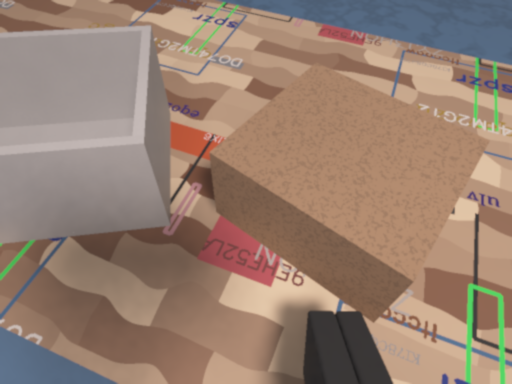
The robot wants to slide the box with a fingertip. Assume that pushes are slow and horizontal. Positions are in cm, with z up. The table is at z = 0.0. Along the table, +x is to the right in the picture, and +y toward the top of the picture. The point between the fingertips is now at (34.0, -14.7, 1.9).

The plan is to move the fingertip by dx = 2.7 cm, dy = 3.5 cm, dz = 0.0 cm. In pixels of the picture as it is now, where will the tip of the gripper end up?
(389, 248)

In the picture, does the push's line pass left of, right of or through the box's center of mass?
Right of it

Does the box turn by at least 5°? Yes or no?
Yes

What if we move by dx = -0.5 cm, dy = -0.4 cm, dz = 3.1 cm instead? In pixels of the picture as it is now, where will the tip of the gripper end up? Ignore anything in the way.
(336, 327)

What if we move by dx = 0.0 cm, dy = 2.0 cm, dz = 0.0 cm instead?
(324, 283)
